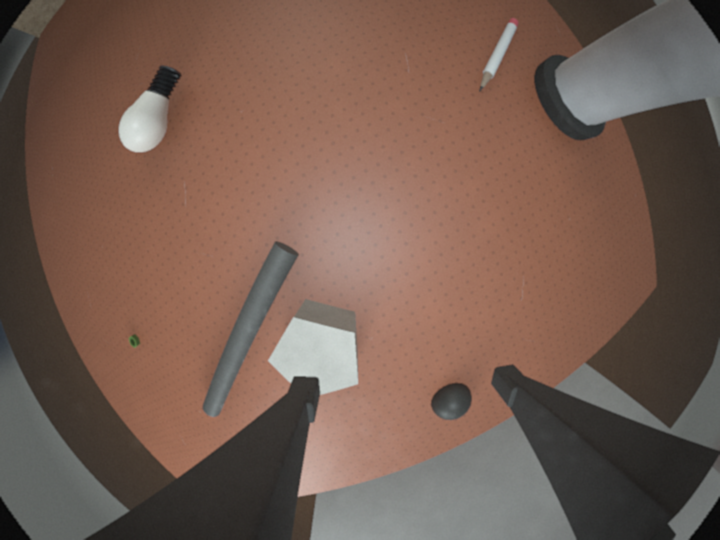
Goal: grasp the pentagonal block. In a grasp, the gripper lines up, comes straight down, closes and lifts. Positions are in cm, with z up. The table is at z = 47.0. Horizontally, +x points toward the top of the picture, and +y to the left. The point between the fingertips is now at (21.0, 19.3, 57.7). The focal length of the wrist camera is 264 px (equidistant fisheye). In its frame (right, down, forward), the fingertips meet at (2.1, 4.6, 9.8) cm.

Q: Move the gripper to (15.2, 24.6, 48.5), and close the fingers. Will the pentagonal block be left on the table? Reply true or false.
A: true

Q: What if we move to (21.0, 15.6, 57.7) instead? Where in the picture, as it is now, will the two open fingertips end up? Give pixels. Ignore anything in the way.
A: (412, 384) and (554, 364)

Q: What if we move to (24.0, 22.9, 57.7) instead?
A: (224, 313) and (417, 315)

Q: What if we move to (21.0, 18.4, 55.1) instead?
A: (345, 355) and (485, 347)

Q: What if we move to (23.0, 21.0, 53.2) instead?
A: (297, 303) and (433, 302)
